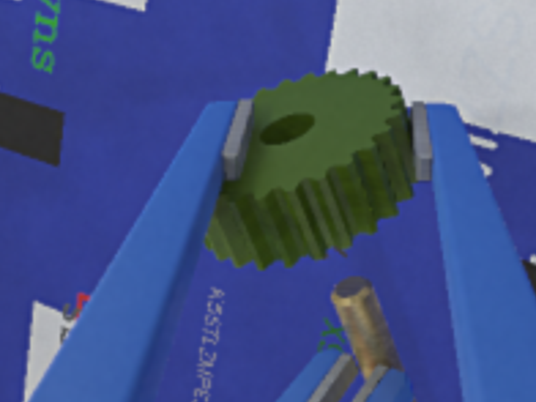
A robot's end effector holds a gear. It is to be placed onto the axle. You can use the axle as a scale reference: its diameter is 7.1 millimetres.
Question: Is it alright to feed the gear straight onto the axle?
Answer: Yes. It's lined up and straight, so slide it straight on.
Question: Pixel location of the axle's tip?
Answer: (349, 286)
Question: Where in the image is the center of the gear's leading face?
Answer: (312, 192)
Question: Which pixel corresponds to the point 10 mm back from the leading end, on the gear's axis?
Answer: (291, 138)
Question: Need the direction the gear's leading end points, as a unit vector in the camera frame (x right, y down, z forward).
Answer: [0.29, 0.86, 0.41]
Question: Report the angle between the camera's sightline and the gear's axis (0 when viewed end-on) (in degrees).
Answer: 60 degrees
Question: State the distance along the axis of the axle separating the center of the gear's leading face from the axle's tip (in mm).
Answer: 19.2 mm
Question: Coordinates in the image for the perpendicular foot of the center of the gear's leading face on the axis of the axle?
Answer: (312, 192)
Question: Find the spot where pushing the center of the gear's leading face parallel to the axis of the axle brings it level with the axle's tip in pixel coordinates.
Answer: (349, 286)
